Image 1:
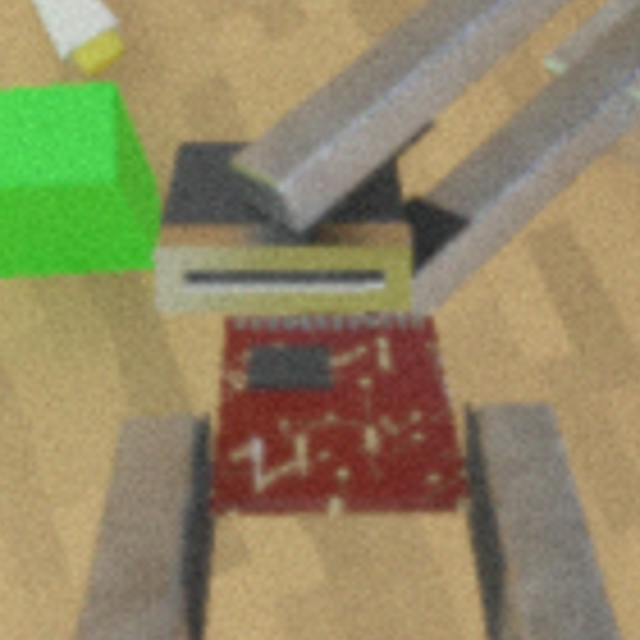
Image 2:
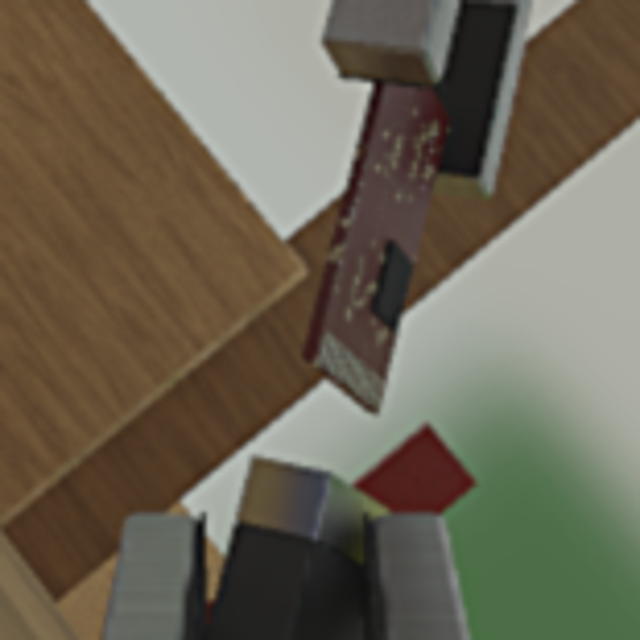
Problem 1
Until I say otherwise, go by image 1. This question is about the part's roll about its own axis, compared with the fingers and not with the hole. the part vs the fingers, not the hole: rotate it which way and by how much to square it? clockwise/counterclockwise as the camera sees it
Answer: counterclockwise, 2°

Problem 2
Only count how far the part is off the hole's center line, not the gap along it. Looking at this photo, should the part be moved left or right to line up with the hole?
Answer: It should be moved left.
